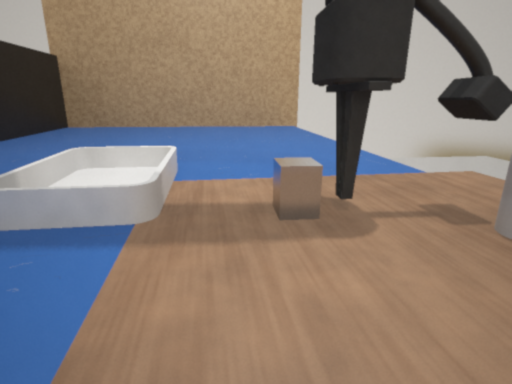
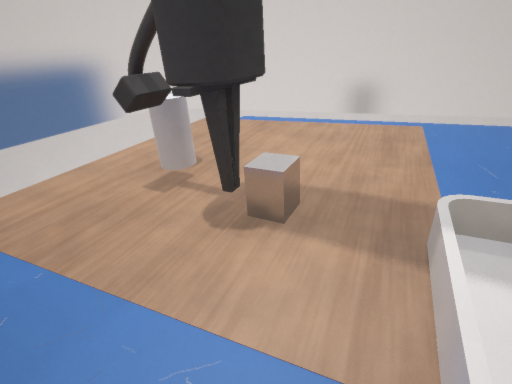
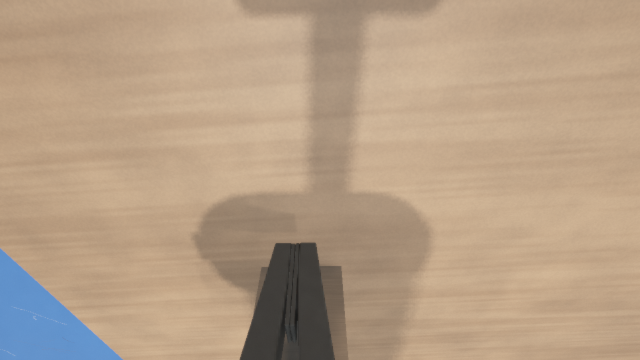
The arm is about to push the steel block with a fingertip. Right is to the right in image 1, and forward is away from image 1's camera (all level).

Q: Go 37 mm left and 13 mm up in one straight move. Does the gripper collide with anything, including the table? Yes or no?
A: Yes
